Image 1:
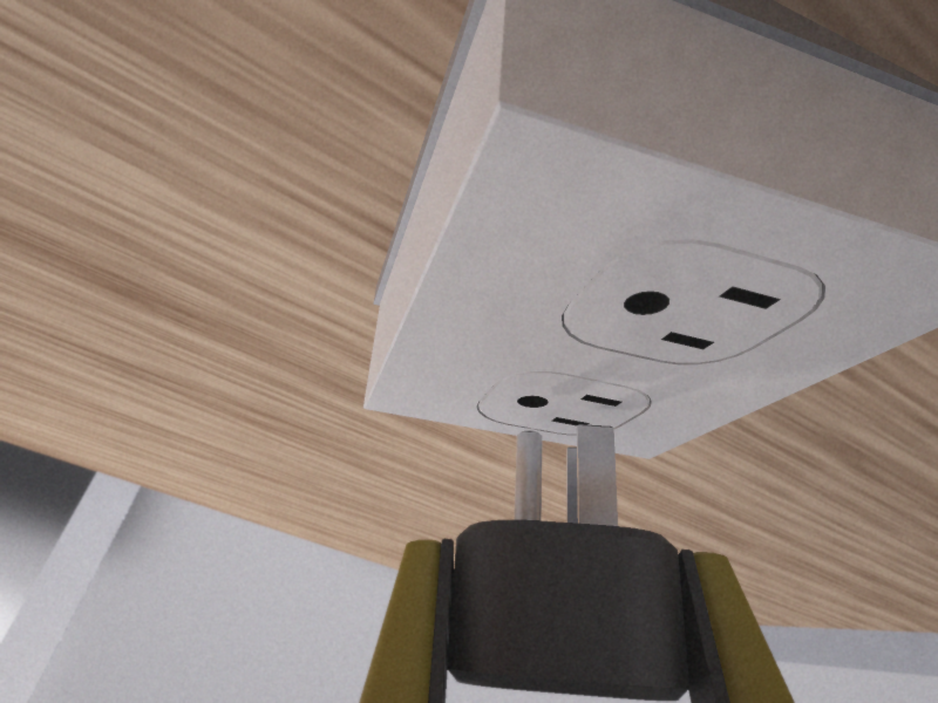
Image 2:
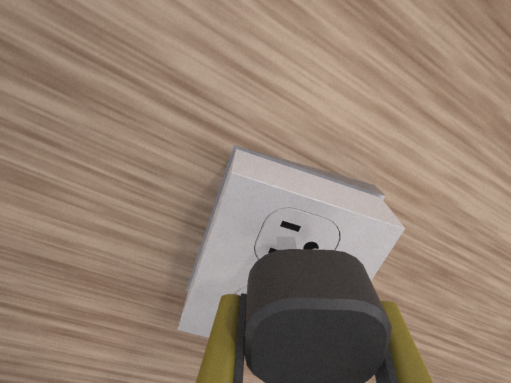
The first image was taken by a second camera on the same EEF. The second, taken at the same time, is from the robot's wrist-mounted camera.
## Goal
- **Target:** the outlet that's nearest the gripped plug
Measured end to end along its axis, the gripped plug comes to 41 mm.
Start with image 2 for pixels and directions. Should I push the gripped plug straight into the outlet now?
Not yet. Turn the gripped plug 18° clockwise, as seen from its rear end. Then slide it straight in.
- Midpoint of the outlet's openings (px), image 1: (561, 407)
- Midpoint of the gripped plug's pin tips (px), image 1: (561, 435)
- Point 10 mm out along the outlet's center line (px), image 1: (561, 457)
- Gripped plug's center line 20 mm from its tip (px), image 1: (561, 546)
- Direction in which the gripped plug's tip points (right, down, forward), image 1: [0.07, -0.89, 0.45]
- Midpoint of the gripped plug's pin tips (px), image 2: (298, 252)
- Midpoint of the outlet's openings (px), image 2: (296, 243)
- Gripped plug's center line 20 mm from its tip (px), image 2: (305, 291)
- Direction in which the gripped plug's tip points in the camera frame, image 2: [0.01, -0.43, 0.90]
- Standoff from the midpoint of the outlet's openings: 6 mm
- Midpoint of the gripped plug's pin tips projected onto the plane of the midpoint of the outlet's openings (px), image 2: (296, 243)
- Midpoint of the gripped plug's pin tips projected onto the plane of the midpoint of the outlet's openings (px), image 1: (561, 407)
